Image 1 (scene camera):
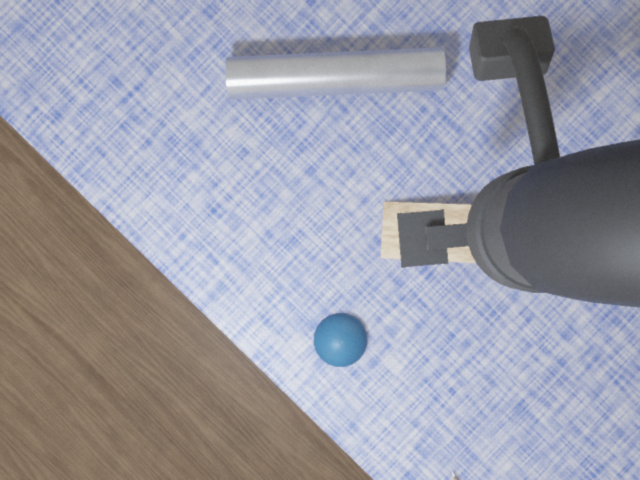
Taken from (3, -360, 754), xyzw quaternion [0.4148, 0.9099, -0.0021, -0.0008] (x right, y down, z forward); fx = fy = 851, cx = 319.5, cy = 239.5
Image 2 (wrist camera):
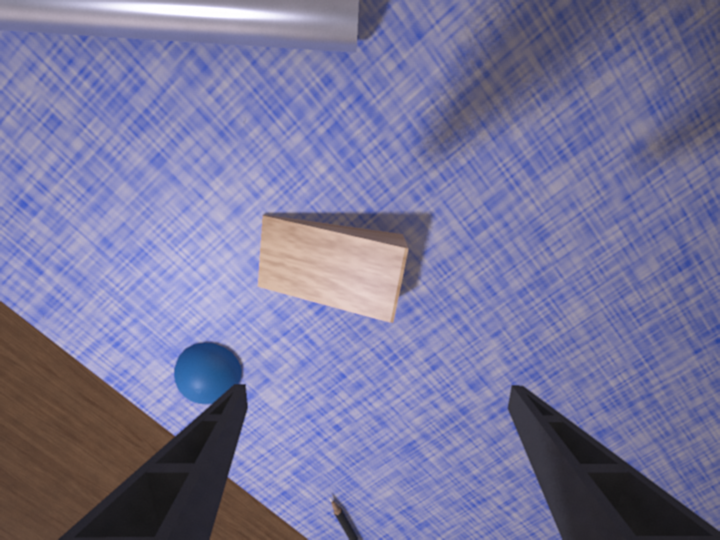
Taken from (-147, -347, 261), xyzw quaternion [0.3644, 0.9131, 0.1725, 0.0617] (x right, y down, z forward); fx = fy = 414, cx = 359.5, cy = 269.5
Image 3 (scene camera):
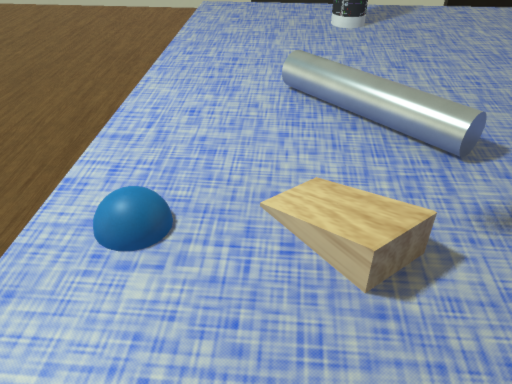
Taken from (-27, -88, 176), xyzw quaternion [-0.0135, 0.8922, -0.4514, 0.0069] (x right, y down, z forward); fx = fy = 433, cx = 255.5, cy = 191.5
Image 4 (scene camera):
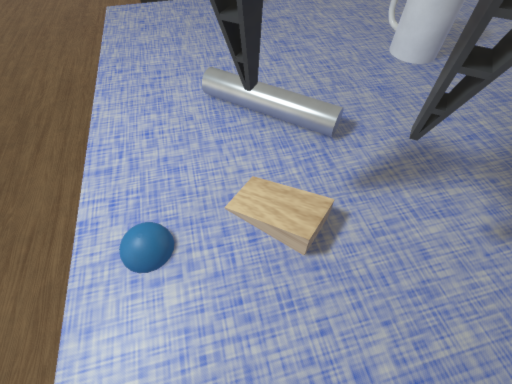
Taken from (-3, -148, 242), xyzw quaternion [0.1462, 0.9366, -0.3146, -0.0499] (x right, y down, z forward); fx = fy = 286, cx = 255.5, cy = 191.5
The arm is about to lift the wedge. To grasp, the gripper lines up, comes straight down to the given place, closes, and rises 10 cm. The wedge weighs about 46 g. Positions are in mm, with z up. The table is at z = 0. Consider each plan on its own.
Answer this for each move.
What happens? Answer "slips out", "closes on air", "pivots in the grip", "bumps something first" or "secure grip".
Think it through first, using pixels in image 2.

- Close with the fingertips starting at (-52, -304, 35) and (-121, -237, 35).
Open fingertips: (288, 285) and (449, 286)
Their height above the table: 35 mm
Way in: clear.
Between the pads: nothing. They close 4 mm short of it.
Answer: closes on air

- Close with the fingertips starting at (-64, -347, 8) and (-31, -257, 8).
Open fingertips: (256, 208) and (323, 333)
Their height above the table: 8 mm
Way in: clear.
The fingers overlap it by 7 mm from their tips.
They meet a corner or a slope.
That's too steep for friction to hold.
Answer: slips out
